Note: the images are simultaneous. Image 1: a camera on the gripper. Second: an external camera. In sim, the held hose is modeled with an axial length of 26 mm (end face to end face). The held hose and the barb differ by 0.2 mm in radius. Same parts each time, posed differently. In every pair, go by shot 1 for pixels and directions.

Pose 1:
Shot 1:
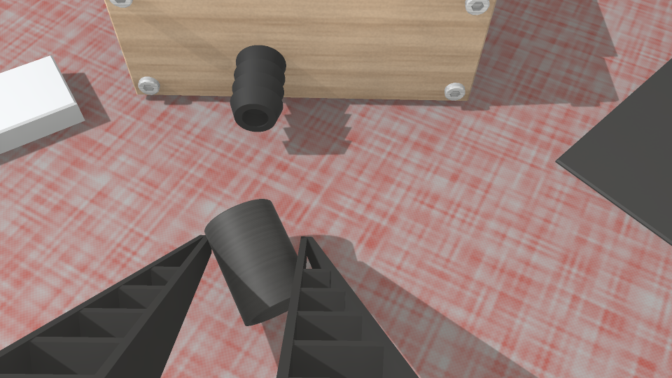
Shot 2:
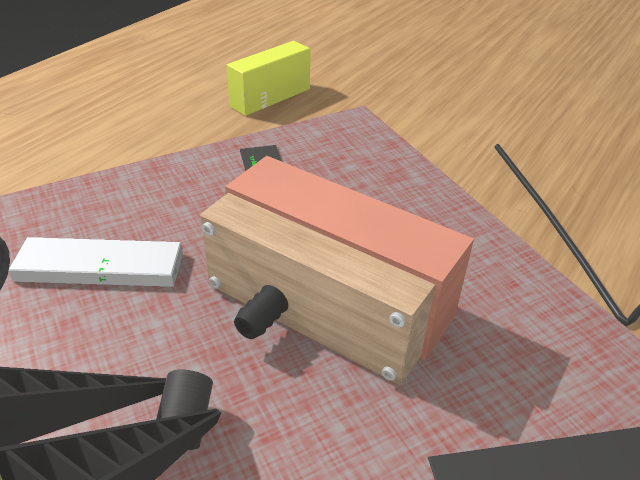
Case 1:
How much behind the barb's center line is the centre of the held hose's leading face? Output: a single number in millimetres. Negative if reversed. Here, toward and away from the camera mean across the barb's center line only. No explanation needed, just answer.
0.9

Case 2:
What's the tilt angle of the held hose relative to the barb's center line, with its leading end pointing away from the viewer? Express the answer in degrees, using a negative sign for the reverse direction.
-11.8

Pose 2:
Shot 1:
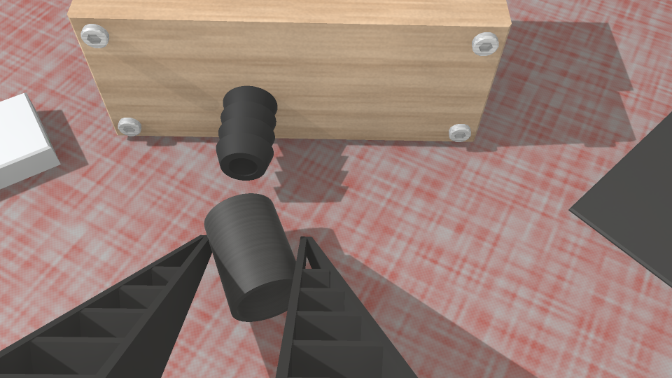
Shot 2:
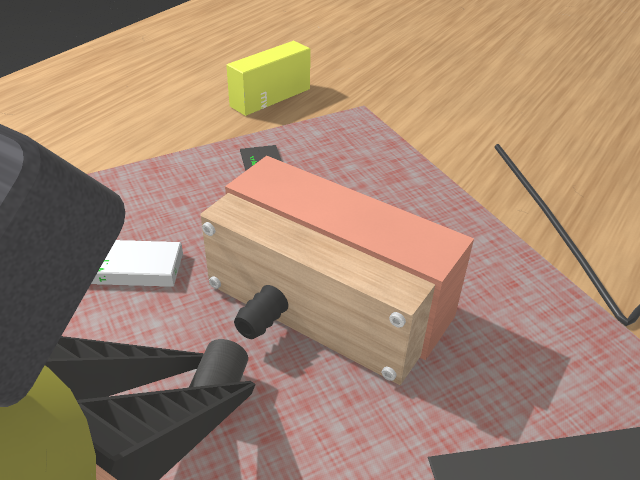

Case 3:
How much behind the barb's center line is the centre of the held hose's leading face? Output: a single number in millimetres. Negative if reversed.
5.7

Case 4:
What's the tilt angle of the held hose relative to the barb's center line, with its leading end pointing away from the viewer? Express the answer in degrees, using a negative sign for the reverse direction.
4.5

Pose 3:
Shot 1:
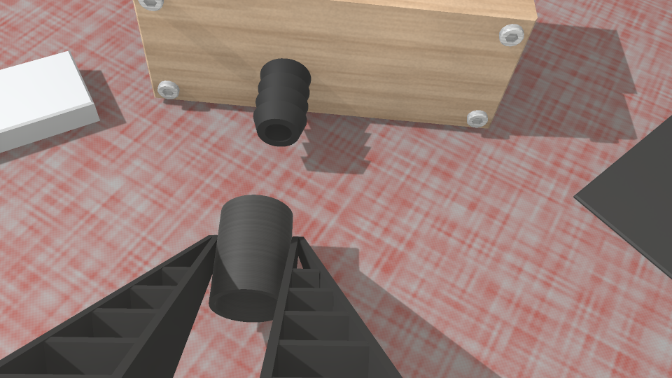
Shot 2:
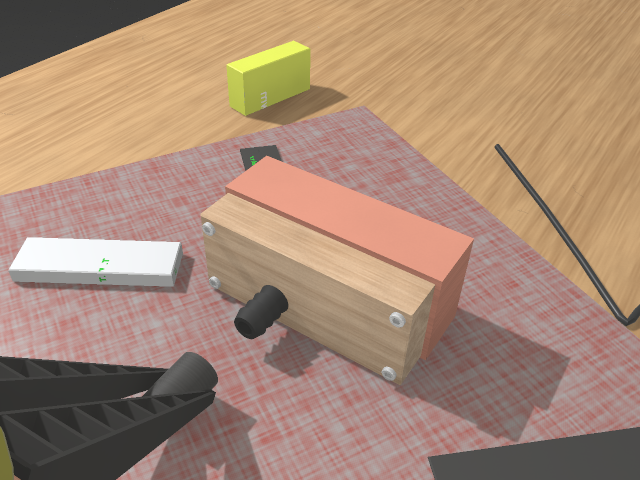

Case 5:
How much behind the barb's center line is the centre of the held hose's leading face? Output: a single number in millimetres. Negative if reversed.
2.7

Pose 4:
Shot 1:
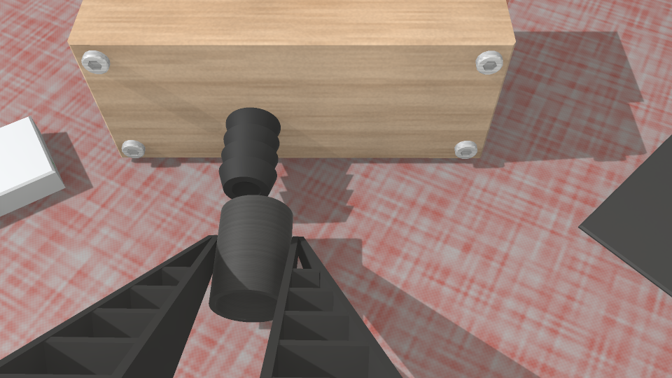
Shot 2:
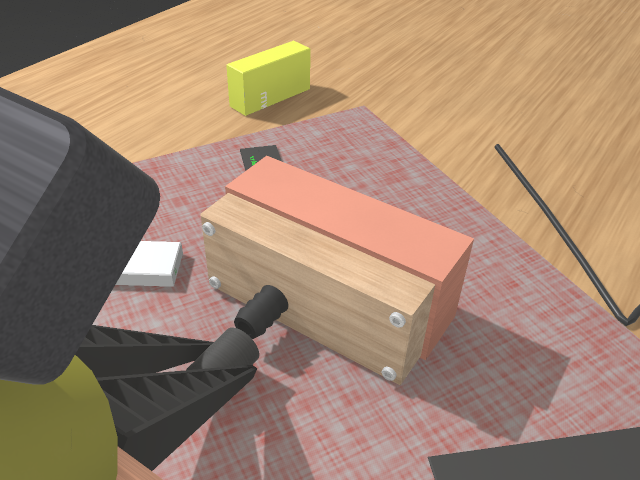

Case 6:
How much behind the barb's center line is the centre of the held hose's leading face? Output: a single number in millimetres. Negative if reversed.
2.6

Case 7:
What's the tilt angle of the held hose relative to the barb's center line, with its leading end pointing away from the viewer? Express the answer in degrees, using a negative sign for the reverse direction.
-0.3

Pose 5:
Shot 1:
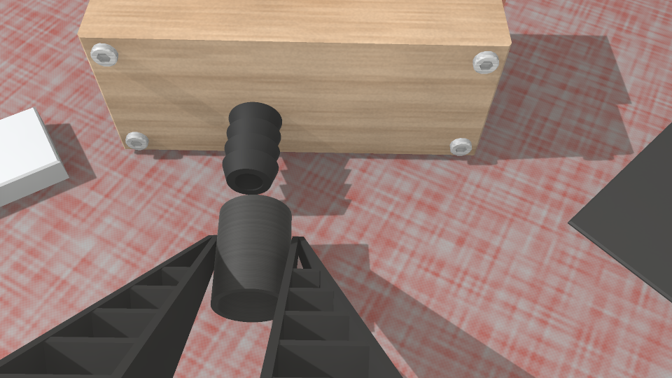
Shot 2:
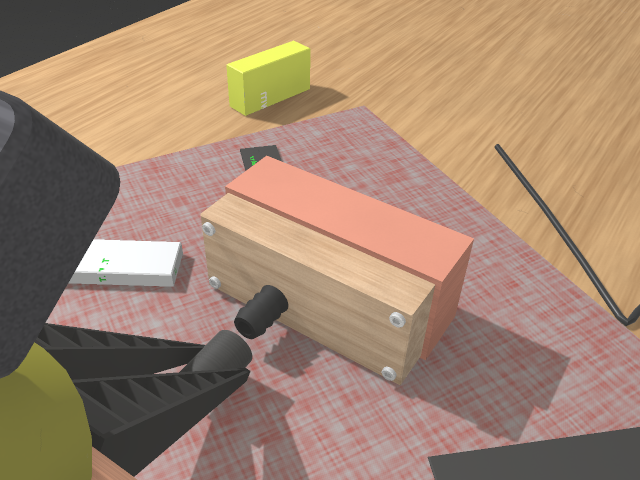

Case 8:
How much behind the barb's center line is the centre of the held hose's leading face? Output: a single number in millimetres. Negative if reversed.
0.2

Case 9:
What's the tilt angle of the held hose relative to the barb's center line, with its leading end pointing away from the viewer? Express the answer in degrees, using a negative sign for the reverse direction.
0.6

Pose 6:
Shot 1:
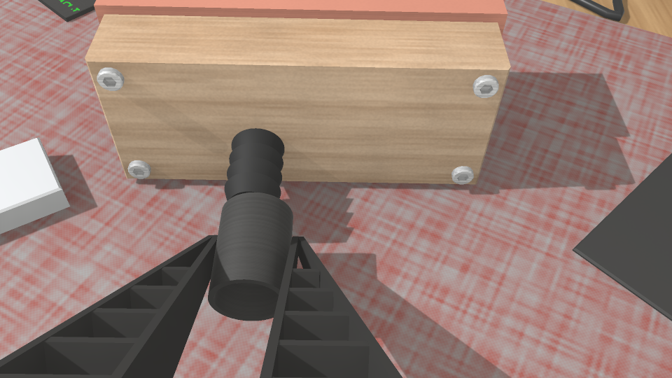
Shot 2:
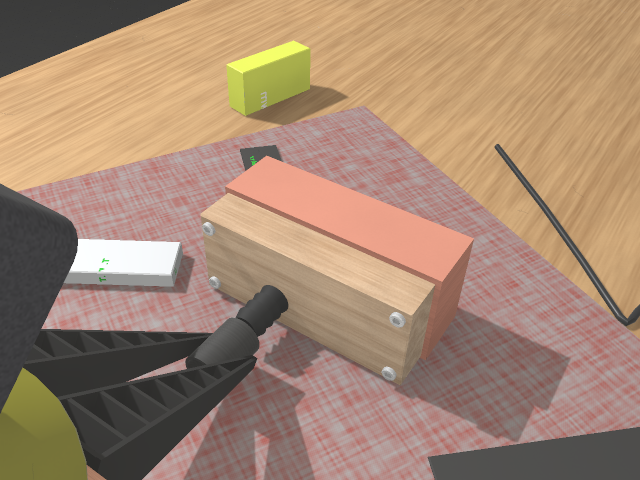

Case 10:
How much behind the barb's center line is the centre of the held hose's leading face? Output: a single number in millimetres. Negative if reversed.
-1.7

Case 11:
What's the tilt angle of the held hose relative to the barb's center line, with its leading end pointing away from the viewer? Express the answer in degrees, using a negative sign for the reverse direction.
0.0
